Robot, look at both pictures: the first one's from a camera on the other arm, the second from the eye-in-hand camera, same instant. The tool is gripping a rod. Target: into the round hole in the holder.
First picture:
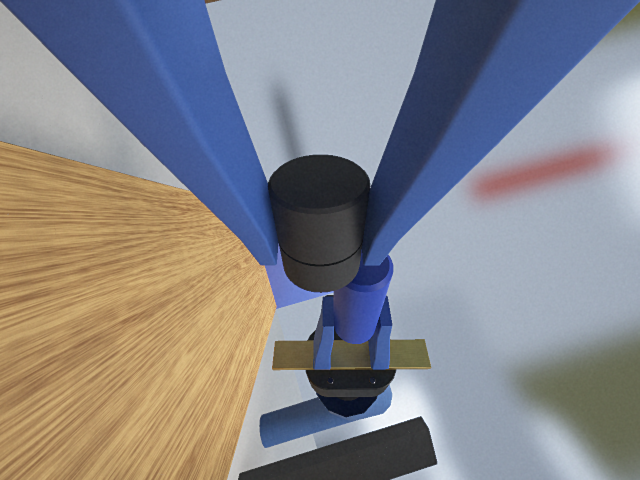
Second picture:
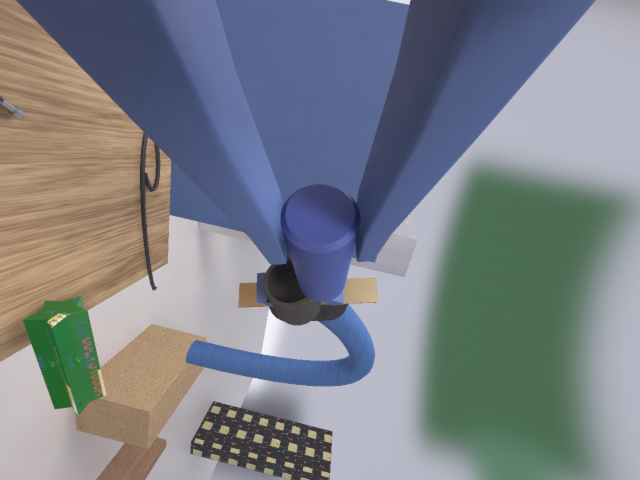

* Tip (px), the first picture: (363, 262)
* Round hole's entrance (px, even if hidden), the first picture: (321, 260)
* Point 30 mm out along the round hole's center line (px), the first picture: (322, 298)
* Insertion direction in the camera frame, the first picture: [-0.02, -0.69, -0.72]
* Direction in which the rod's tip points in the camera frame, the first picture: [-0.04, -0.62, -0.78]
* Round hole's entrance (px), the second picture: (290, 280)
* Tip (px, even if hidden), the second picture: (322, 279)
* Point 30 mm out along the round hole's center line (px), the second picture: (282, 256)
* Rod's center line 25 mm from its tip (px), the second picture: (321, 263)
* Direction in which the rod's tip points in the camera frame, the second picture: [0.02, 0.44, 0.90]
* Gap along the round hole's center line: 3.7 mm
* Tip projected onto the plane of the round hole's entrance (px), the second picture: (322, 281)
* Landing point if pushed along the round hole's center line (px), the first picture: (364, 257)
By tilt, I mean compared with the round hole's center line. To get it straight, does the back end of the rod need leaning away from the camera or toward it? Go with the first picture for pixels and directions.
Toward the camera
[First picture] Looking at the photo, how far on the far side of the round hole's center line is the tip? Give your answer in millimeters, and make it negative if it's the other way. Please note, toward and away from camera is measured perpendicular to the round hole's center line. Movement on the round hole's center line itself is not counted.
3.4
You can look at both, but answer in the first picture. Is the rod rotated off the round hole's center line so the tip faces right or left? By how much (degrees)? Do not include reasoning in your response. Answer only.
1° left
